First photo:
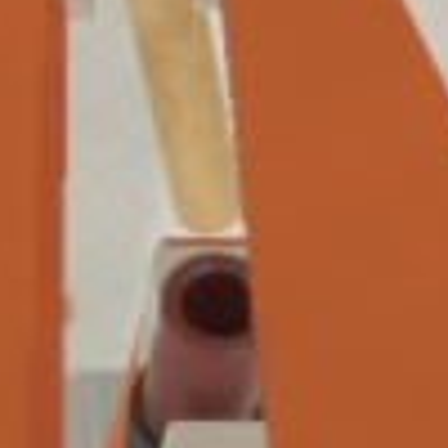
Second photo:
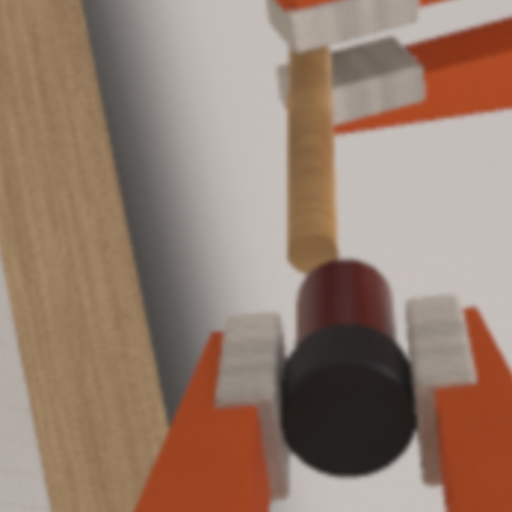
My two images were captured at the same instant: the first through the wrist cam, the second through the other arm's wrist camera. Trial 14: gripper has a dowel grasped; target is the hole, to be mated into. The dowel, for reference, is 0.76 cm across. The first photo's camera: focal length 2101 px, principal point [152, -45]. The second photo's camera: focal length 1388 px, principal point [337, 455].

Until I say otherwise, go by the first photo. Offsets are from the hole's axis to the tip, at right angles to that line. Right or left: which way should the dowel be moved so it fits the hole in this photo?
right
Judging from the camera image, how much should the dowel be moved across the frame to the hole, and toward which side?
3 mm toward the right
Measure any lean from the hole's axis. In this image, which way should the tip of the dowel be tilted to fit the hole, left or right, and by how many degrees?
Left, 12 degrees
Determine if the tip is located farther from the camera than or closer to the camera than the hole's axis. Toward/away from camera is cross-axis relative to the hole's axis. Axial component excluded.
farther
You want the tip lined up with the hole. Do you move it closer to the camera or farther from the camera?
closer
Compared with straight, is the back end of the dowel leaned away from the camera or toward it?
Toward the camera
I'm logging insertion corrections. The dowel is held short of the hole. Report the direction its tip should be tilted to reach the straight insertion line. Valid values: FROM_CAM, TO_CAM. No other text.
TO_CAM
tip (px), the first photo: [208, 205]
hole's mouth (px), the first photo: [220, 301]
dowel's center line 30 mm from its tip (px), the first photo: [173, 40]
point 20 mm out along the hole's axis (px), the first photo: [242, 200]
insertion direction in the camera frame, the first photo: [-0.09, 0.65, 0.75]
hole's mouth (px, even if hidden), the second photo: [344, 302]
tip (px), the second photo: [312, 254]
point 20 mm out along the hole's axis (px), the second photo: [343, 246]
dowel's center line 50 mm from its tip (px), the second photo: [309, 83]
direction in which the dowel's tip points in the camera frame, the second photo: [0.02, 0.70, -0.72]
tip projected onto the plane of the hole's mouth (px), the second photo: [312, 289]
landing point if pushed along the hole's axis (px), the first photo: [196, 267]
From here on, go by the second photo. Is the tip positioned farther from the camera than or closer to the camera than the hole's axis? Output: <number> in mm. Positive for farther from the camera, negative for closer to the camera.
-2
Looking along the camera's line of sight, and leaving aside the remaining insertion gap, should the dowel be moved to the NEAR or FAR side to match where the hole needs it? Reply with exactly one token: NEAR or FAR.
FAR
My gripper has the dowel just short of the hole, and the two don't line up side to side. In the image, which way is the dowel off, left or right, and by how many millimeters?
Left, 5 mm
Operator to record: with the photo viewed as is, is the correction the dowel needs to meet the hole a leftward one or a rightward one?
Rightward
